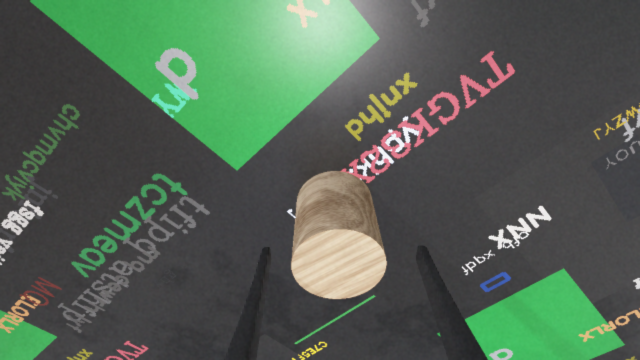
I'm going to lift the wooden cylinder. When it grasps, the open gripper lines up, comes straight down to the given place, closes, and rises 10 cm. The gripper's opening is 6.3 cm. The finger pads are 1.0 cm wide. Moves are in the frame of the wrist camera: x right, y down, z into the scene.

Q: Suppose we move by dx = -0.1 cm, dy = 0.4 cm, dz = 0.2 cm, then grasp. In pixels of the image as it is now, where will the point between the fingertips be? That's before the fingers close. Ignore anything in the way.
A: [341, 260]

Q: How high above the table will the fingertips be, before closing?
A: 4.0 cm

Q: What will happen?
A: It's held firmly, and lifts cleanly.
